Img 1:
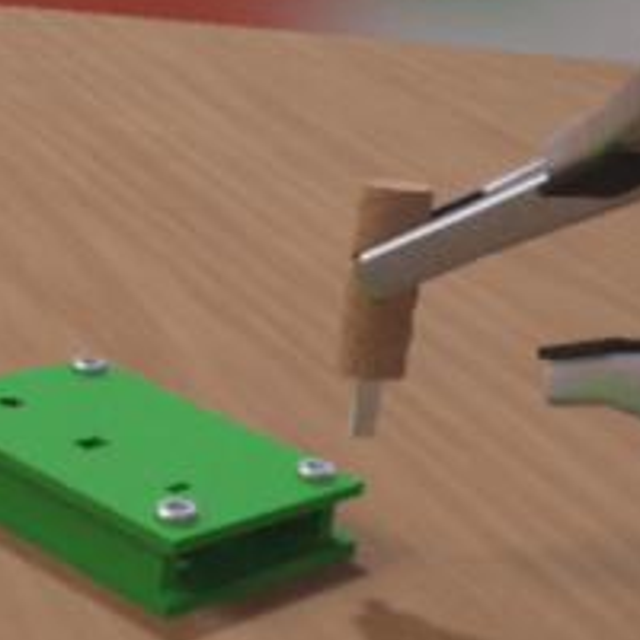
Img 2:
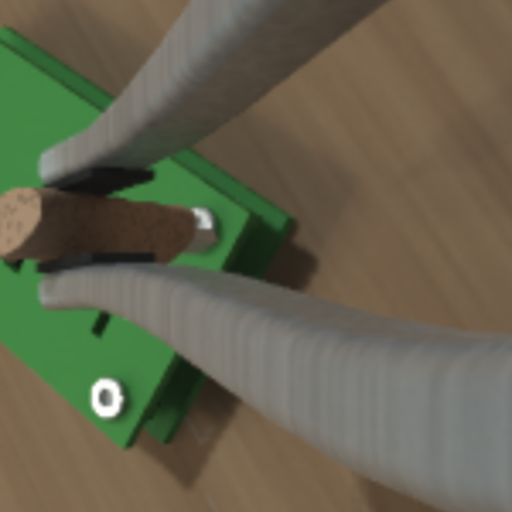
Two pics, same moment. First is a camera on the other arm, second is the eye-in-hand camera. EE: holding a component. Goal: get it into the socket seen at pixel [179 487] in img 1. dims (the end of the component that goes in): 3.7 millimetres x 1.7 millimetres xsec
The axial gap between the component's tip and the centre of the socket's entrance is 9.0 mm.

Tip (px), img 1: (360, 435)
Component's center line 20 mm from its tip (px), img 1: (379, 309)
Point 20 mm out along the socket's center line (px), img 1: (193, 359)
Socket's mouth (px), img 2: (101, 323)
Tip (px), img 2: (205, 242)
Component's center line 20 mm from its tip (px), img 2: (112, 232)
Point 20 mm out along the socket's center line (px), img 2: (11, 325)
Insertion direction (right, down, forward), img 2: [0.67, -0.02, 0.74]
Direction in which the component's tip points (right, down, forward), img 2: [0.67, 0.00, 0.74]
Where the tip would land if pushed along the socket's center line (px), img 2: (242, 244)
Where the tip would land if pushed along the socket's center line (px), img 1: (352, 489)
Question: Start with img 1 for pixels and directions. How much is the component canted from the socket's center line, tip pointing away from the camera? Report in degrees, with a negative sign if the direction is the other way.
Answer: -1.3
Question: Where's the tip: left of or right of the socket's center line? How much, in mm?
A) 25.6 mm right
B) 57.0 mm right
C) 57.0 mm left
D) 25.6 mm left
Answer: A
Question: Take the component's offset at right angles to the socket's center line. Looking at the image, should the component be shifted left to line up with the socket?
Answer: Yes
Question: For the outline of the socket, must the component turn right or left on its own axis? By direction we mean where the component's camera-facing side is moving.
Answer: Right
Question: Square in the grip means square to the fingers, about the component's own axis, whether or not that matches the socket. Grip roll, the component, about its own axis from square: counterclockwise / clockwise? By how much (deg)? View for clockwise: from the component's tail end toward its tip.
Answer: Can't tell exactly from this view: probably between 1.0 degrees clockwise and 32.0 degrees counterclockwise. A closer look or another angle would help.
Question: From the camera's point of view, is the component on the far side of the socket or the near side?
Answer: The far side
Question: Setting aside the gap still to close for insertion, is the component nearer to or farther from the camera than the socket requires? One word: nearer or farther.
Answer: farther
